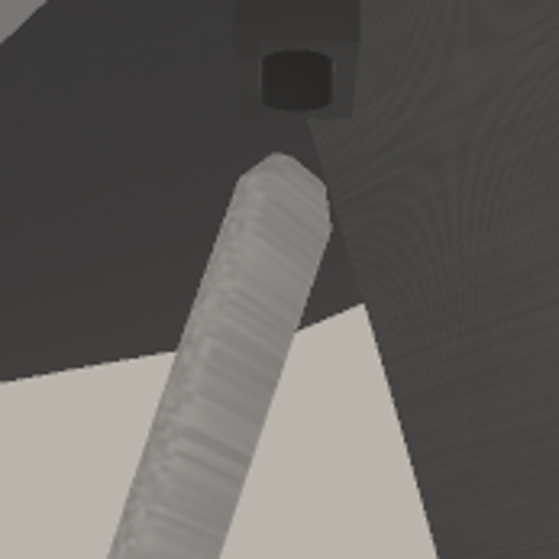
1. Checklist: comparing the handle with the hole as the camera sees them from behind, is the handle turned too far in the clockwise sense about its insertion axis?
No
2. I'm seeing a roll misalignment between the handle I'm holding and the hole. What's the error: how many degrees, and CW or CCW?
35° CCW
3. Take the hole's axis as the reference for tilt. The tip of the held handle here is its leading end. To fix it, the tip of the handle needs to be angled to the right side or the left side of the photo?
It needs to be angled to the left side.
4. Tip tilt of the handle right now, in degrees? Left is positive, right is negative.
-18°
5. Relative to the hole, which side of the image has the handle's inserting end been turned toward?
Right
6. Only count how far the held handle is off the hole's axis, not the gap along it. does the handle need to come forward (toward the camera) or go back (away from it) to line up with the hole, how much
forward, 4.4 mm
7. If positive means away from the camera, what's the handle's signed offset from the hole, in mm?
+4.4 mm
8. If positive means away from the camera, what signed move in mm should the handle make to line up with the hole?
-4.4 mm
